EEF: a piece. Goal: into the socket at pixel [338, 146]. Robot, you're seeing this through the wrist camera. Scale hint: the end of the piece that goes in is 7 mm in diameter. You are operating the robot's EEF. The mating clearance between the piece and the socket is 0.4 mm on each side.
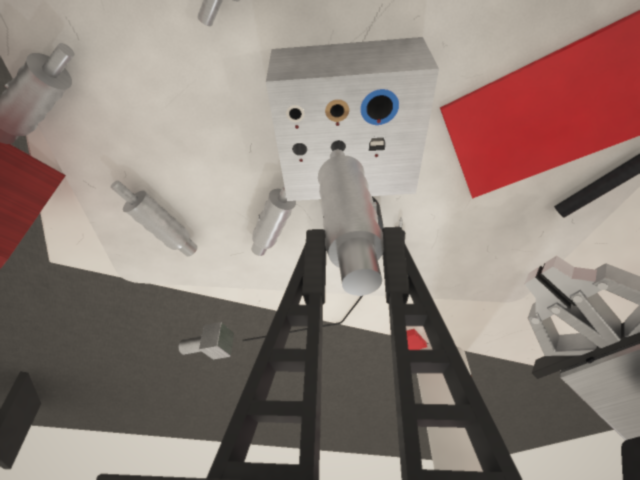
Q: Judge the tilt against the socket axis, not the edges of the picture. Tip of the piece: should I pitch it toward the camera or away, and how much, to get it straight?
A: Toward, 6.6°
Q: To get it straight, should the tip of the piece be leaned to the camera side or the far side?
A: Lean it 6.6° to the camera side.
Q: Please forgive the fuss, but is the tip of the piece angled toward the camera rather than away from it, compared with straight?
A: No
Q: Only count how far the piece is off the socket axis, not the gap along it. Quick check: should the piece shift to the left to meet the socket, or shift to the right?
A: It should shift to the right.
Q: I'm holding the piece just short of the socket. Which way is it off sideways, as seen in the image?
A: Left.
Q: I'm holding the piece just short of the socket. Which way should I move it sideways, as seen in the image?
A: Right.
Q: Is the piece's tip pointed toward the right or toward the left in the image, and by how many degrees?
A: Toward the left, 3.5°
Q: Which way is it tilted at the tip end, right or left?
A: left
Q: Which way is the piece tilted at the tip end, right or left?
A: Left
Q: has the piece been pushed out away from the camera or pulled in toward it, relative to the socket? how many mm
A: pulled in toward the camera, 9.8 mm
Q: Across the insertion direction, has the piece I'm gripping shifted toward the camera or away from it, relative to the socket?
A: It has shifted toward the camera.
